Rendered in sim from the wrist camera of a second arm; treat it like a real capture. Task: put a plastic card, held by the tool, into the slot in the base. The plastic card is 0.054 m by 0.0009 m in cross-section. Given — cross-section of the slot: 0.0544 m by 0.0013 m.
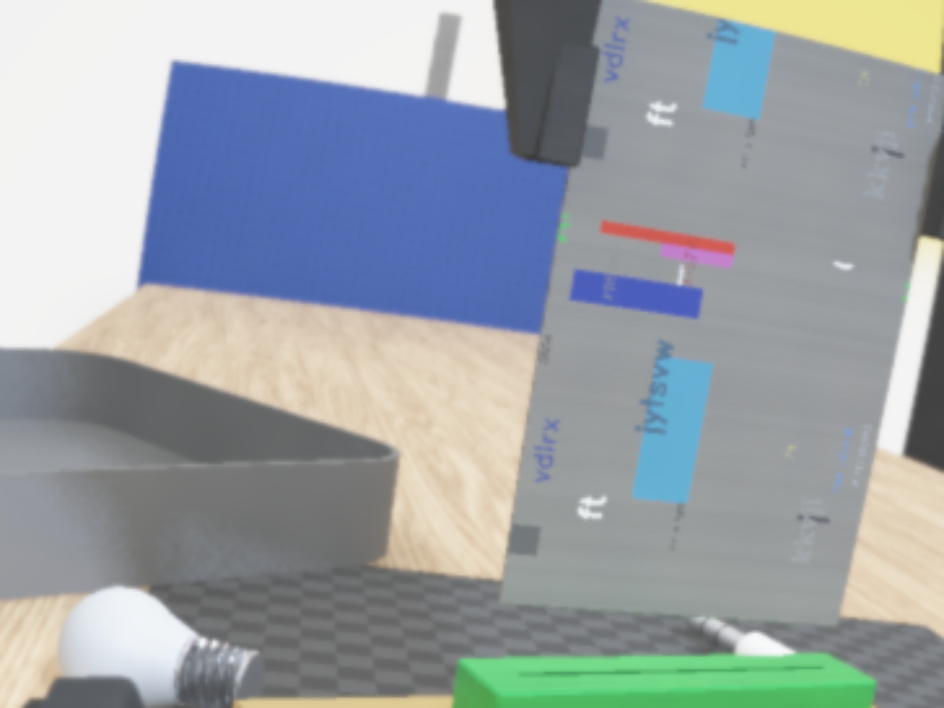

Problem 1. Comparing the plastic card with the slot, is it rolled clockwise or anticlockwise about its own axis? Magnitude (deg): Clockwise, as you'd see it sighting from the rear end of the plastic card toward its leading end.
Clockwise, 13 degrees
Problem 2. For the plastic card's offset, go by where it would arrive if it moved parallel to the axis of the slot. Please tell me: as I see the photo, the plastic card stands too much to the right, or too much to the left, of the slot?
Too much to the left
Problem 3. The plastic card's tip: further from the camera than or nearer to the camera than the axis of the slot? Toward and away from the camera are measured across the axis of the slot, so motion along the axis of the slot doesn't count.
Further
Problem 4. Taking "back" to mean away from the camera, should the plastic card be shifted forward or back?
forward
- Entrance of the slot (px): (682, 671)
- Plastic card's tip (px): (675, 615)
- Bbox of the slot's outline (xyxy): [522, 666, 820, 675]
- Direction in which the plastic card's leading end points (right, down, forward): [-0.18, 0.95, 0.26]
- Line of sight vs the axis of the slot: 73 degrees
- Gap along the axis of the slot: 7.4 mm
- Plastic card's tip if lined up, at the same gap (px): (691, 623)
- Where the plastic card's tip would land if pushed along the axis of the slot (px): (667, 662)
